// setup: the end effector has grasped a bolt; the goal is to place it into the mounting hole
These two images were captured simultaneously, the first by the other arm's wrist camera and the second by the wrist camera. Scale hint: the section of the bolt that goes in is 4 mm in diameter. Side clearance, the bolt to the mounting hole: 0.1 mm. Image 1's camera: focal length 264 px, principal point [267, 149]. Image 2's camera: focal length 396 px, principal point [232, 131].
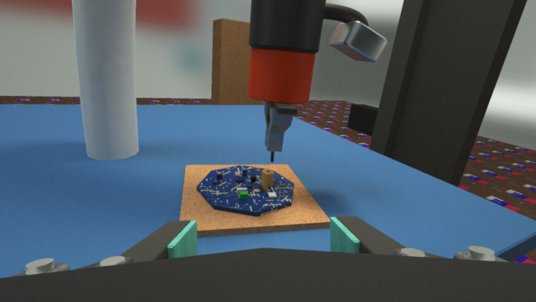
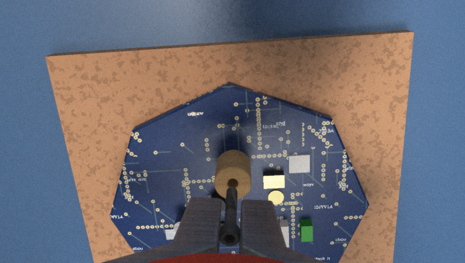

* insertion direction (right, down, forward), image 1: [-0.09, 0.94, 0.33]
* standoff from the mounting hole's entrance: 12.2 mm
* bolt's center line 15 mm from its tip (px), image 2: [230, 216]
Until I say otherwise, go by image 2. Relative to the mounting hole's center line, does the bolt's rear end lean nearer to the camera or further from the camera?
further
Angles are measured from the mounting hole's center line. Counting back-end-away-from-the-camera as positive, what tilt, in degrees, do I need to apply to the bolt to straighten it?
-3 degrees
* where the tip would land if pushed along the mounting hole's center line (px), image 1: [271, 171]
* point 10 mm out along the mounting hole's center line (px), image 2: [232, 197]
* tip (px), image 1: [272, 161]
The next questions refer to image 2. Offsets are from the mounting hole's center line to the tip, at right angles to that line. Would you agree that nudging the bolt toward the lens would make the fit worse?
Yes
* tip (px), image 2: [231, 191]
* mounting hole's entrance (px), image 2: [232, 183]
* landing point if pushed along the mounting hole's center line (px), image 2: [232, 175]
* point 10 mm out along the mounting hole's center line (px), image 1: [268, 163]
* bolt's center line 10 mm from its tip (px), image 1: [272, 153]
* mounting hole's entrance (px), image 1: [268, 171]
